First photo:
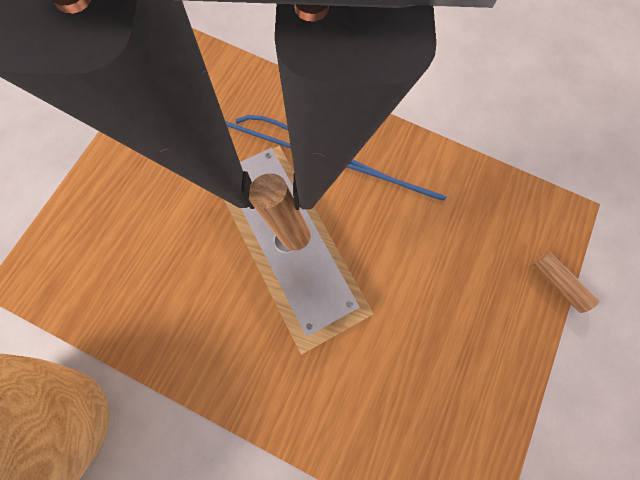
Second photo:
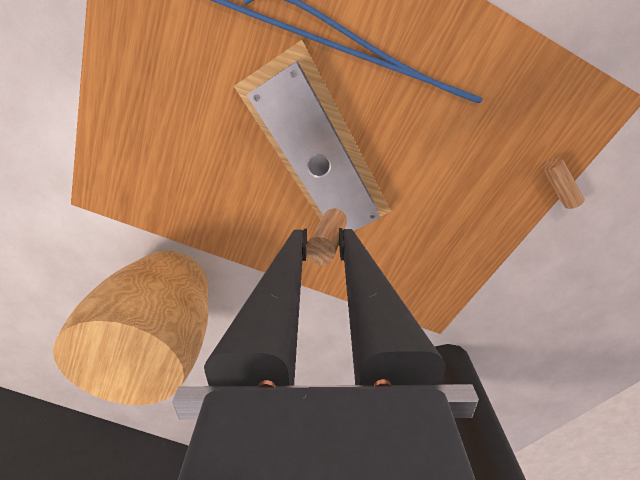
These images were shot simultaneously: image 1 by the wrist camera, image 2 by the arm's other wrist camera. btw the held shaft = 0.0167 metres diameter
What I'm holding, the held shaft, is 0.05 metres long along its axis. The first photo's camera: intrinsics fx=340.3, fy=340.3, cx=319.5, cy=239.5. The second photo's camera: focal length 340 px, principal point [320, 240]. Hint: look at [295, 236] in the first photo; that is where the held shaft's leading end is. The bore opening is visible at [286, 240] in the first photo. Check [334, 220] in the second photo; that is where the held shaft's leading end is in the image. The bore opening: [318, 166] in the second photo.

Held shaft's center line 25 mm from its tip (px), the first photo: [283, 216]
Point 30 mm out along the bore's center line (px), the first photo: [283, 229]
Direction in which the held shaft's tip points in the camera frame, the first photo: [0.17, 0.37, 0.91]
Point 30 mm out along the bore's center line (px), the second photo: [318, 179]
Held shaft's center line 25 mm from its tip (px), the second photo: [328, 234]
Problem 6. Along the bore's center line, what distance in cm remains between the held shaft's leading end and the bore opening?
Hard to tell at this size: about 5.70 to 8.70 cm. A closer look would help.
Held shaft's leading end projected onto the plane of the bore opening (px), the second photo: [331, 182]
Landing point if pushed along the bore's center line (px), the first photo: [300, 259]
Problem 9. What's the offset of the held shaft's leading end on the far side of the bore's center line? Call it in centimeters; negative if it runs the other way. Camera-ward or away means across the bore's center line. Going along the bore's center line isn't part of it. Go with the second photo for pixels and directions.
1.51
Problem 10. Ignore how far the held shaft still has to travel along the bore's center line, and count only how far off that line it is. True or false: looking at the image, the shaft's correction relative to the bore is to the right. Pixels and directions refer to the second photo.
False
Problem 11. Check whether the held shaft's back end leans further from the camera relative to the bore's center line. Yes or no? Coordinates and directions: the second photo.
No
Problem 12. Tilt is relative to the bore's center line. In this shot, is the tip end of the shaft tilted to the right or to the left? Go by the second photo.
It's tilted to the right.
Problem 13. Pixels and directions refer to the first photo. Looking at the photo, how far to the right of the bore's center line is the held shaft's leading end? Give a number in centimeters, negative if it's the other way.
1.06
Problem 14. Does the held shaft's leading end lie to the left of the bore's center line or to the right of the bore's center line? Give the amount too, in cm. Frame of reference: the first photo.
1.06 cm right
